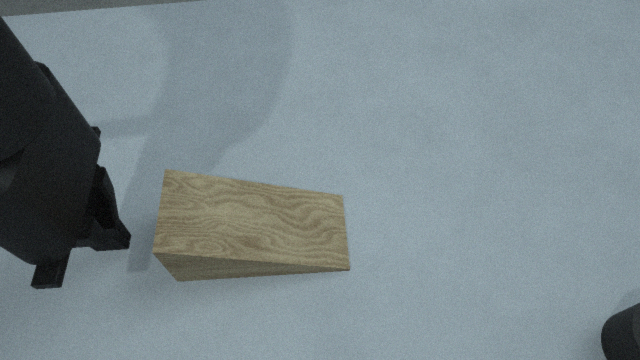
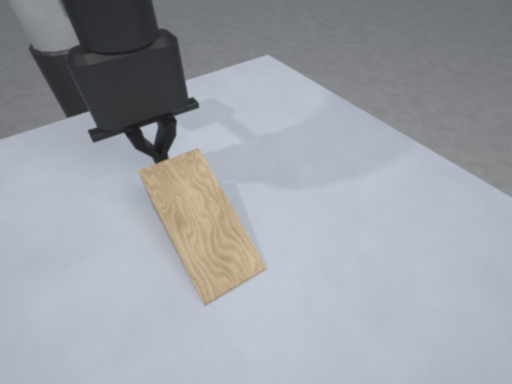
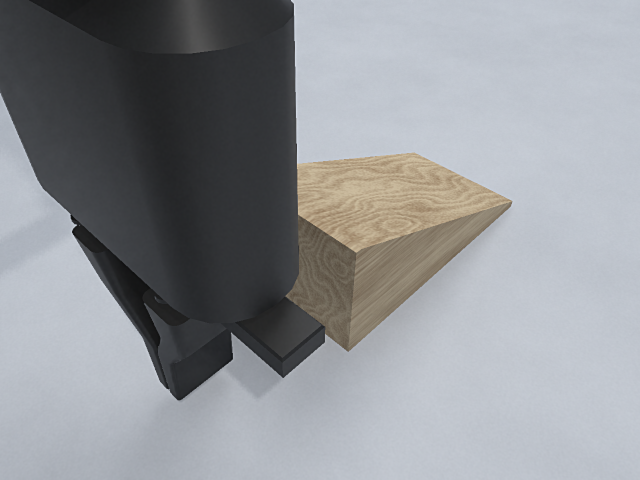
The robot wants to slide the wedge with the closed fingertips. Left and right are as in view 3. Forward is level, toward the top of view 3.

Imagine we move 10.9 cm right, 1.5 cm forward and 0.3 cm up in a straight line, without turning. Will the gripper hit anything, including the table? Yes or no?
Yes
